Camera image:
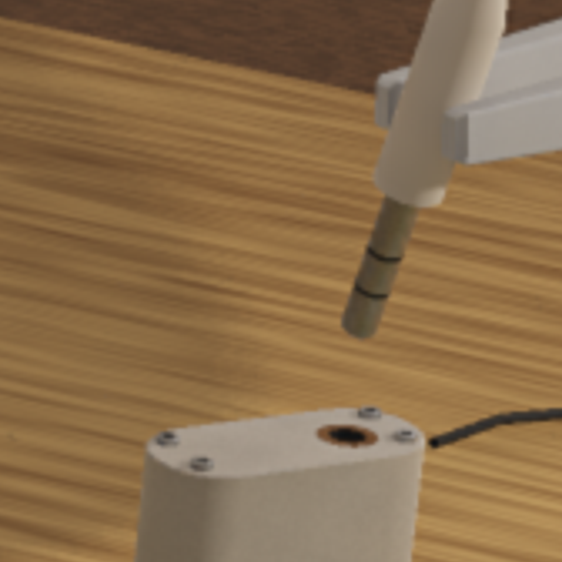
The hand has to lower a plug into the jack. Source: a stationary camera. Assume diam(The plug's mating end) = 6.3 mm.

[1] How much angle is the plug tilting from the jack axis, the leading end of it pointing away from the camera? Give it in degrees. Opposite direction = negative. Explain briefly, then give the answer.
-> If it were straight, the plug would be seen about 71° from end-on
It's seen about 58° from end-on
Its back end leans 71 - 58 = 13° toward the camera, so its leading end points away from the camera
So: 13
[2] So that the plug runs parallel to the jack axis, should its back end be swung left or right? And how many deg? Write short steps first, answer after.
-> Leading end at (356, 331)
50 mm back along its center line: (443, 85)
If it were straight, that would be at (388, 48)
The difference has a component of 58.6 px right
At about 6.11 px/mm, that's 58.6 / 6.11 = 9.6 mm
Its back end leans asin(9.6 / 50) = 11° that way, so its leading end points left
So: 11 degrees left
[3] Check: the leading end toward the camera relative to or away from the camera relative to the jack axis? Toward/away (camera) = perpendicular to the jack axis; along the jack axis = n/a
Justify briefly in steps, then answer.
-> Leading end at (356, 331), jack at (347, 435)
Gap along the axis ≈ 21.0 mm
Pushed straight in, it lands at (343, 446)
Its miss has a component of 11.4 px toward the camera
Scale that way ≈ 2.09 px/mm
Offset = 11.4 / 2.09 = 5.5 mm
So: toward
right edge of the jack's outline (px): (367, 437)
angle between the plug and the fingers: 84 degrees
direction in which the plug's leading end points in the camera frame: [-0.34, 0.83, 0.45]
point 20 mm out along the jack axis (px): (359, 326)
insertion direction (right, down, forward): [-0.14, 0.95, 0.26]
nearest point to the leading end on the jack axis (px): (360, 321)
